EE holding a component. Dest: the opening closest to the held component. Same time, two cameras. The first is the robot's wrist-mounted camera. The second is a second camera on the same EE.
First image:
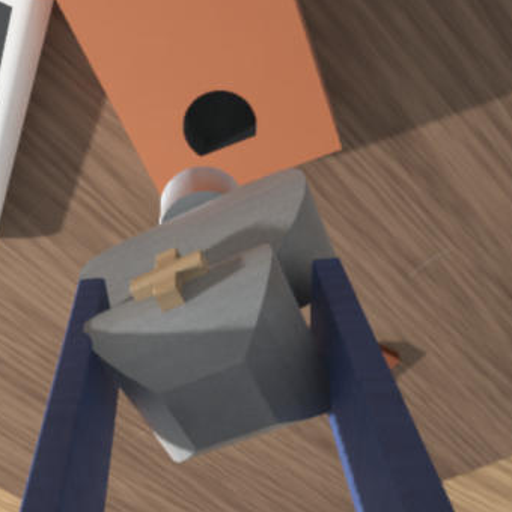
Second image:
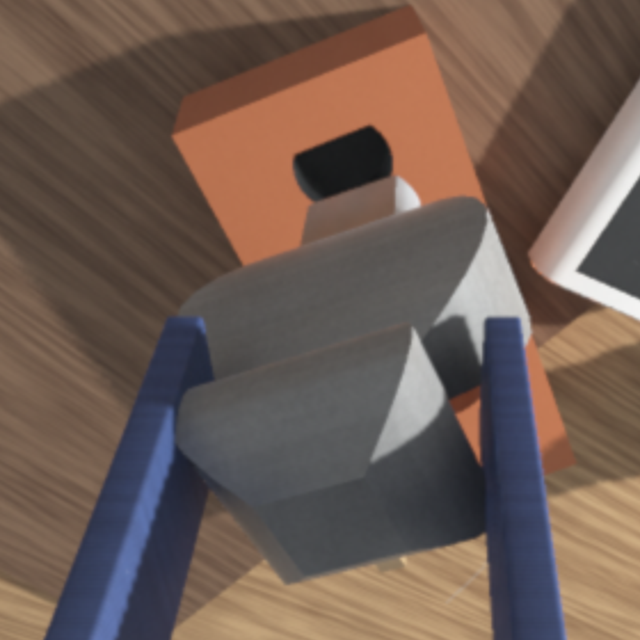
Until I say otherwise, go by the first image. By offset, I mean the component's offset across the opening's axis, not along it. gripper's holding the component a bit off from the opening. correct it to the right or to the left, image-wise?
to the right
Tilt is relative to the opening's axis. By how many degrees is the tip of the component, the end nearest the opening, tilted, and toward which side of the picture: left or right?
6° to the left
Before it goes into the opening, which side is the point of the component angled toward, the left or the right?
It's angled toward the left.
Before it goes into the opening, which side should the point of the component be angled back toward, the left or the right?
It should be angled back toward the right.
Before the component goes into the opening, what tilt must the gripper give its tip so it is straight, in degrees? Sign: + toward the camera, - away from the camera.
+6°
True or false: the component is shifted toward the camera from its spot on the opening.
False
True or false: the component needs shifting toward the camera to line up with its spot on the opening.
True
